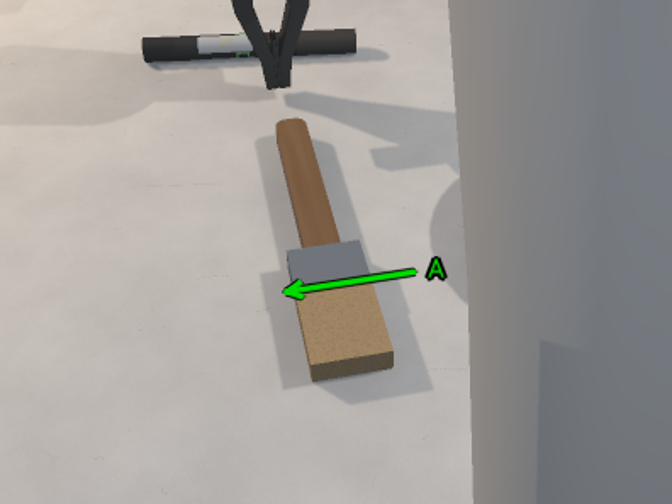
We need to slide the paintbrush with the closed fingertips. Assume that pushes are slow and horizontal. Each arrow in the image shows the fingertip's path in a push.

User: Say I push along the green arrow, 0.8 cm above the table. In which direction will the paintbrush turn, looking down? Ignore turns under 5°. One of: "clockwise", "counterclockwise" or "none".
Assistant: clockwise

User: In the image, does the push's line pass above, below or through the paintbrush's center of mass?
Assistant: Below it

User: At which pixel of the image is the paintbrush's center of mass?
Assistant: (321, 247)

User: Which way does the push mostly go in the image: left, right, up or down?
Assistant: left

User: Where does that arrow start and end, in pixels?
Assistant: From (413, 272) to (287, 291)
